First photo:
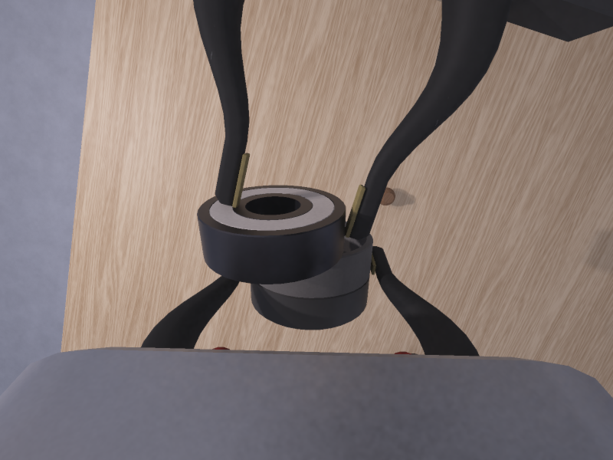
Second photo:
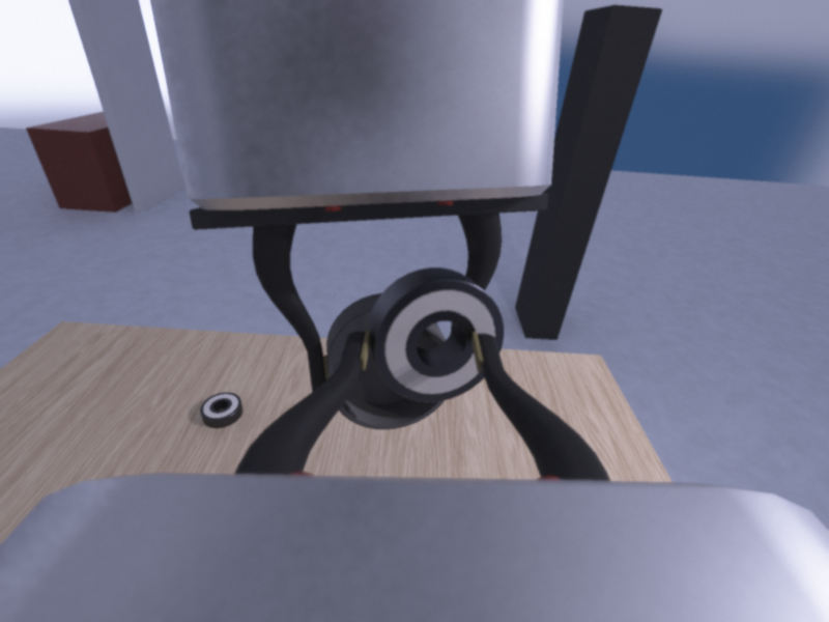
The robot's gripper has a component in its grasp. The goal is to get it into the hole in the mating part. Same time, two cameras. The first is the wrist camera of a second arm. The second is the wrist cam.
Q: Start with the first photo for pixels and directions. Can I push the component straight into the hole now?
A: No. Swing the component's rear end 6° away from the viewer, pivoting on its leading end. Move the component 1.21 cm to the right and 2.36 cm away from the viewer. Then push it straight in.
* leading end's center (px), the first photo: [275, 245]
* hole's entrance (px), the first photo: [310, 233]
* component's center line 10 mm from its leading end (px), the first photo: [273, 214]
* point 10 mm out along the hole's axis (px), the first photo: [311, 208]
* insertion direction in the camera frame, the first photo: [-0.02, 0.95, 0.32]
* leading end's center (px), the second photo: [429, 327]
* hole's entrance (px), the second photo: [395, 381]
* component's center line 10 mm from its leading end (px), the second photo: [438, 340]
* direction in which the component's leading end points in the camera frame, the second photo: [-0.25, -0.37, 0.89]
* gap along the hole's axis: 0.45 cm
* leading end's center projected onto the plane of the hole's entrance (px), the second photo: [426, 321]
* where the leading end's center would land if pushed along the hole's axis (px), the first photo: [275, 258]
